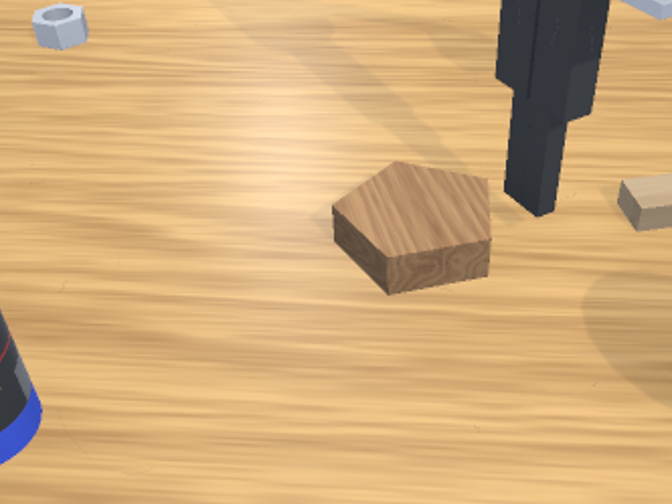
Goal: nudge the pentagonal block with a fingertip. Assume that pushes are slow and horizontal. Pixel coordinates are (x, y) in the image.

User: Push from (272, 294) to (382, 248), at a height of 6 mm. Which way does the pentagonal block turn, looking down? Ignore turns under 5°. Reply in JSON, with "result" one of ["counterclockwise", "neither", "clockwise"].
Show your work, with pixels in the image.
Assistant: In the image, it goes mostly right.
The center of mass is at (418, 225). Projected to the push's height, it's at (418, 234).
The push's line passes through the center of mass.
Pushing right, through the center of mass, slides it with almost no turn.
Answer: {"result": "neither"}
